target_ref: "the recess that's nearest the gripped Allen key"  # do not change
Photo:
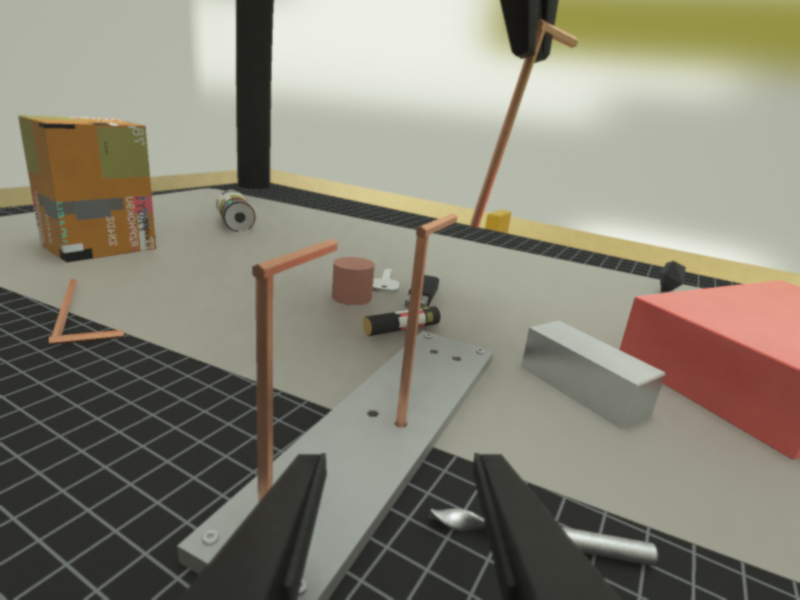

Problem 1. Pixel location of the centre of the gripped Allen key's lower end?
(473, 226)
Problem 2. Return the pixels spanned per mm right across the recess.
2.1
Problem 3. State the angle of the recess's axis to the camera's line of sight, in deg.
63°
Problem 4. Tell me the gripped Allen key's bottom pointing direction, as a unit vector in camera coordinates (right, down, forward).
[-0.25, 0.87, 0.42]
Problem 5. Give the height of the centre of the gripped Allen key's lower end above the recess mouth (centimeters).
6.3 cm
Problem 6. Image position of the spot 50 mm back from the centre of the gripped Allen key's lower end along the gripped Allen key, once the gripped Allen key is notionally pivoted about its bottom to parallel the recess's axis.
(493, 99)
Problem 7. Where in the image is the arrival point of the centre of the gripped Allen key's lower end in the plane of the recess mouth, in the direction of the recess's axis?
(453, 358)
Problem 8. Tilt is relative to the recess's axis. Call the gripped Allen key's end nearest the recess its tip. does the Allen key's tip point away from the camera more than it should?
yes
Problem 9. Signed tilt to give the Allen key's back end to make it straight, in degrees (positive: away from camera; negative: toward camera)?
+2°
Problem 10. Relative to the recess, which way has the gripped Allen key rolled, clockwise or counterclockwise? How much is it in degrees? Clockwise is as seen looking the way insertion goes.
Can't tell exactly from this view: somewhere between 50° clockwise and 0°. I'd look again from closer, or from another side.
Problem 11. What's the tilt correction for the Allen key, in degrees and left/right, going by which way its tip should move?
9° right
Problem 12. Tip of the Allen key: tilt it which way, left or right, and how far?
9° to the right
